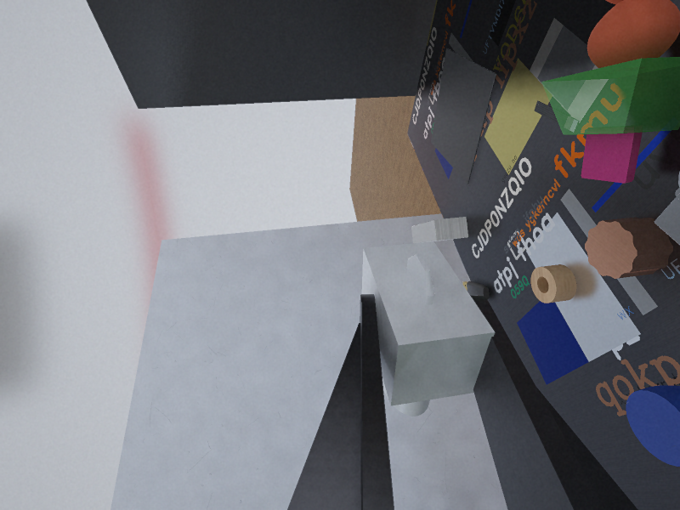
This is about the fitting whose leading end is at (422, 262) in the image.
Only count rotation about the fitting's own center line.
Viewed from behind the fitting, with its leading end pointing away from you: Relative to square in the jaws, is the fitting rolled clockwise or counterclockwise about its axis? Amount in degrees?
Clockwise, 10°

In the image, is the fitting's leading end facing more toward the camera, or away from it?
Toward

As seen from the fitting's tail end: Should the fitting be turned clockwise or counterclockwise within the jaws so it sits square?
Counterclockwise

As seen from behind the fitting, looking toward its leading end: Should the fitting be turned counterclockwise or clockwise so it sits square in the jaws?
Counterclockwise
